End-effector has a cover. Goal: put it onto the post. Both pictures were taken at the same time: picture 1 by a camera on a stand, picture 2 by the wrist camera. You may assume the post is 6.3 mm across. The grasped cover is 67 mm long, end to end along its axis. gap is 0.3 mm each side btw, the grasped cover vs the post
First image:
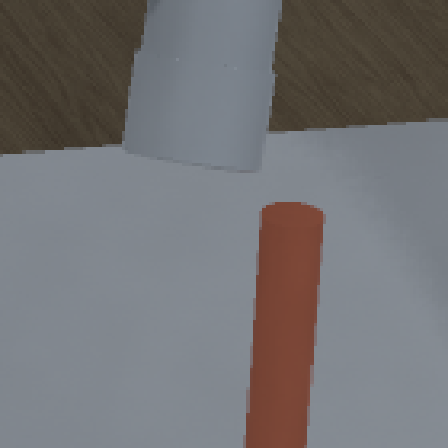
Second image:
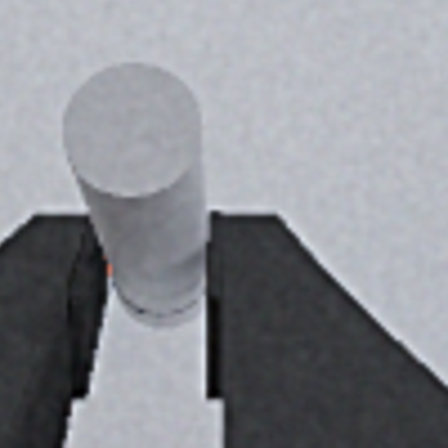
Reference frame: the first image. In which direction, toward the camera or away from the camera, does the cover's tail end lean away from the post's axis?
away
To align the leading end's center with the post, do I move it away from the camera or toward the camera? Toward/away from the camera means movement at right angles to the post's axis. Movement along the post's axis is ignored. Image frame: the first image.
toward
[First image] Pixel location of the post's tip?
(292, 214)
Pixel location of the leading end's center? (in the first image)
(191, 161)
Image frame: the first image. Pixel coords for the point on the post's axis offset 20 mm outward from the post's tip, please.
(307, 23)
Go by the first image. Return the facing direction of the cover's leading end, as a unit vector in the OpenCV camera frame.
[-0.16, 0.97, 0.20]
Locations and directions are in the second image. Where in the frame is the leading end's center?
(164, 280)
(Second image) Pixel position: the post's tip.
(141, 217)
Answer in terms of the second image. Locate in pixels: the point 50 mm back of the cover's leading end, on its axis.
(143, 180)
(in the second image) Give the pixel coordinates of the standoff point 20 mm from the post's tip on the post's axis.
(187, 173)
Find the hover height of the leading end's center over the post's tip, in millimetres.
4.0 mm
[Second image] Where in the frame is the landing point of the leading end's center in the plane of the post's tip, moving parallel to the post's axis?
(155, 287)
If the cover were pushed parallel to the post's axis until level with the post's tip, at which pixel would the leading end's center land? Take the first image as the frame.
(188, 198)
